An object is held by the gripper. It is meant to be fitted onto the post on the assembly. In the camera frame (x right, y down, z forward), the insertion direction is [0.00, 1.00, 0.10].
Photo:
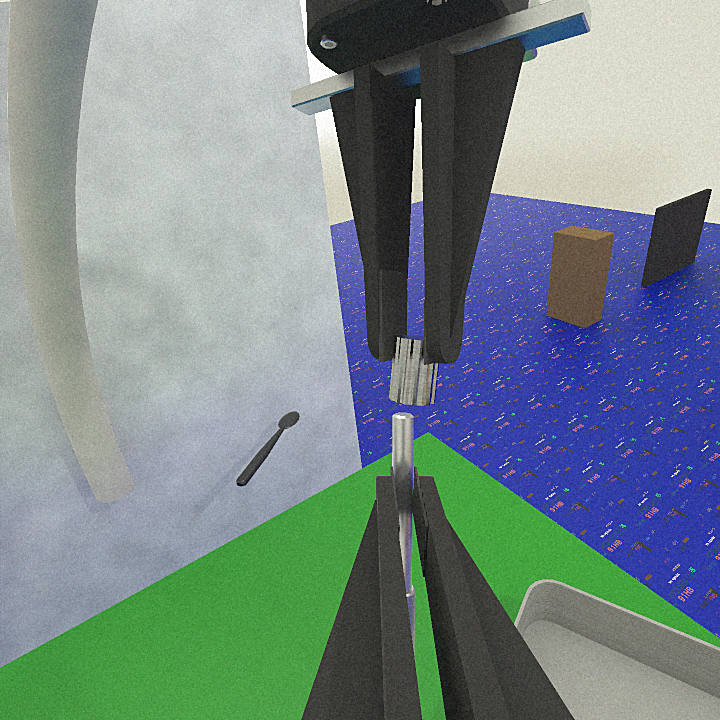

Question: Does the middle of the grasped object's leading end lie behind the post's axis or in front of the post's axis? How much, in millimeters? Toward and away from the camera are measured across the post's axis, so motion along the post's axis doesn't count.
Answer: behind, 5 mm
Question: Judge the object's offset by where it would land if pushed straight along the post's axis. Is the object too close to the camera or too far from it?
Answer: Too far
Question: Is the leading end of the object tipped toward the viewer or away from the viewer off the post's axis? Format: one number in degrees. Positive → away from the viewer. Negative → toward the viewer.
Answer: 2.5
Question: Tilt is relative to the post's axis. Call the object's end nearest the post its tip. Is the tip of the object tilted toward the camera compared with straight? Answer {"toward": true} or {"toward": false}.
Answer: {"toward": false}
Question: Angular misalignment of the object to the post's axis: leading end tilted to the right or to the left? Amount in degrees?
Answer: left, 4.9°
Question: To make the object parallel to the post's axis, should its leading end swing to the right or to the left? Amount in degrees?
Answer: right, 4.9°
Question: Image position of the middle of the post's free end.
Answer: (403, 414)
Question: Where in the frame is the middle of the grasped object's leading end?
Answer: (411, 399)
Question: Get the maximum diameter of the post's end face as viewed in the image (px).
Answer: 17 px
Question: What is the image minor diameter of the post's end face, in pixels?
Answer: 4 px
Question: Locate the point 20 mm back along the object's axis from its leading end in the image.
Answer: (417, 340)
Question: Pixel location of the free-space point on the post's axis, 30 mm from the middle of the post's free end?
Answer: (403, 321)
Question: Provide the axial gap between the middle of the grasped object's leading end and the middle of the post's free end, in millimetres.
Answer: 4 mm
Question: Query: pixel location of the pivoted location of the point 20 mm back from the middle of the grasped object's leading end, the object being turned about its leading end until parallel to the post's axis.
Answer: (412, 339)
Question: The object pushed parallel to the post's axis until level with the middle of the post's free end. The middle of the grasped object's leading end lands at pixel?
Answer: (411, 411)
